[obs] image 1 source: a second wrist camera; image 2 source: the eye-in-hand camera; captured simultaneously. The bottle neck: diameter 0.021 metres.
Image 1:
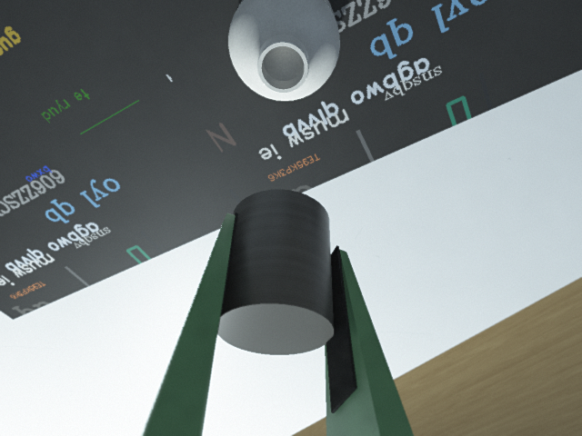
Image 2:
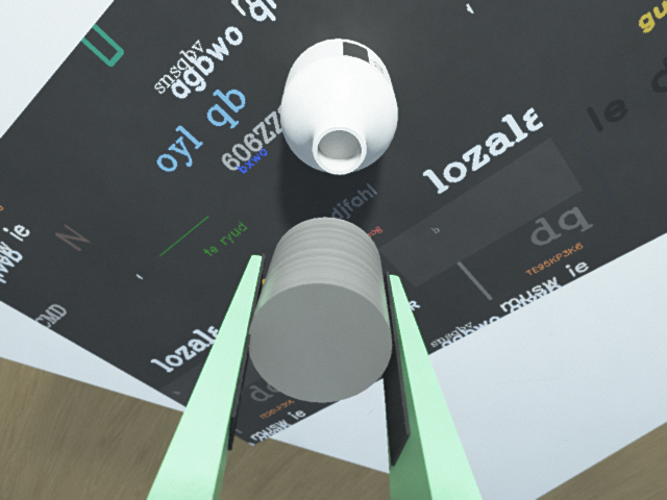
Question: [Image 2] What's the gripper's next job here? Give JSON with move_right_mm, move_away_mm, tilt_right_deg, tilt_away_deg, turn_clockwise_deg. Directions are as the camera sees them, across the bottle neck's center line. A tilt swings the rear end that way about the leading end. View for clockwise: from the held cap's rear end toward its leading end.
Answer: {"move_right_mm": 3.5, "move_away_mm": 11.7, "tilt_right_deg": 1, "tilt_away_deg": 13, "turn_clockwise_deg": 0}
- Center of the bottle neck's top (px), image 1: (283,68)
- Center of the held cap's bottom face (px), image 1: (281,221)
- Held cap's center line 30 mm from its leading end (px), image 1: (275,329)
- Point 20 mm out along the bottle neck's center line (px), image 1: (281,86)
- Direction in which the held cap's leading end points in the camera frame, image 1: [0.02, -0.77, 0.64]
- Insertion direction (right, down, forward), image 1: [-0.01, -0.61, 0.79]
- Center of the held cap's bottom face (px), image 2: (326,267)
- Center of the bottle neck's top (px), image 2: (339,151)
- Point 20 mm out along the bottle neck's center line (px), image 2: (339,176)
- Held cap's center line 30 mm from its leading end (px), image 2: (320,344)
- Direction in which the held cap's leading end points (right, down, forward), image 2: [0.01, -0.42, 0.91]
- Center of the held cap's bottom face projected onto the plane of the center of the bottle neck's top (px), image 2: (330,122)
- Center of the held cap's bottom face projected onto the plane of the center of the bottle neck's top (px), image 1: (285,97)
